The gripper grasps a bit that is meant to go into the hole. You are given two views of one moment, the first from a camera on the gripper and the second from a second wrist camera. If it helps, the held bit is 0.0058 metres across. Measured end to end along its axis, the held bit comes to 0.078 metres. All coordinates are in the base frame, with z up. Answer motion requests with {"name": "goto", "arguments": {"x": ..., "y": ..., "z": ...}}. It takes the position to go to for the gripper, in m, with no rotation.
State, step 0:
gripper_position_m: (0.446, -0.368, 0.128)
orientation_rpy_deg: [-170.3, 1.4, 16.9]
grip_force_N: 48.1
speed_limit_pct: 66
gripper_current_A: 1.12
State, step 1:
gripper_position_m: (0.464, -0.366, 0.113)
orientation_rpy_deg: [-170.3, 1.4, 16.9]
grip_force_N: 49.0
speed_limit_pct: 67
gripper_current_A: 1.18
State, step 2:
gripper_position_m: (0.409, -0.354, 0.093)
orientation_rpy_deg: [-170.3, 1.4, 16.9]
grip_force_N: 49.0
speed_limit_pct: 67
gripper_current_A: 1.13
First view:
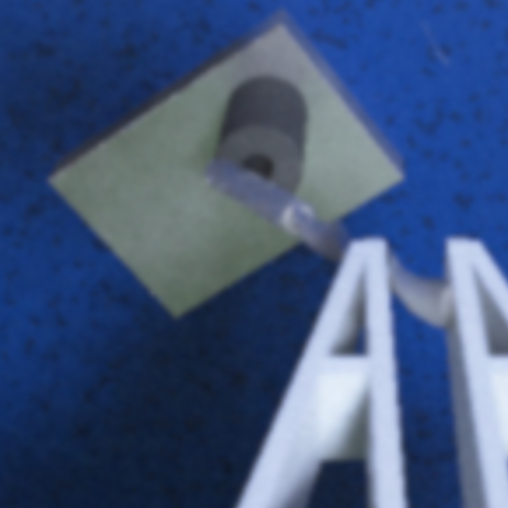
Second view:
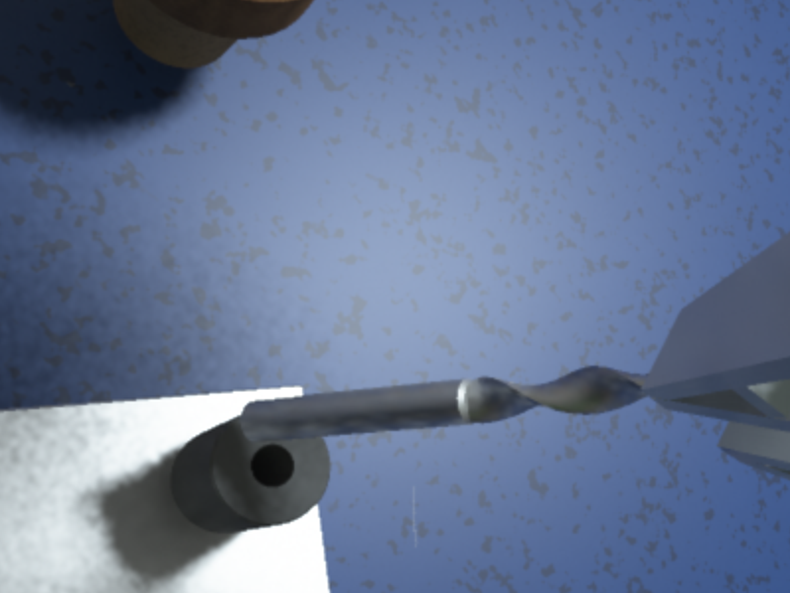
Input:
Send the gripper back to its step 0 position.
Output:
{"name": "goto", "arguments": {"x": 0.446, "y": -0.368, "z": 0.128}}
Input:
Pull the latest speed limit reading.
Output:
67%
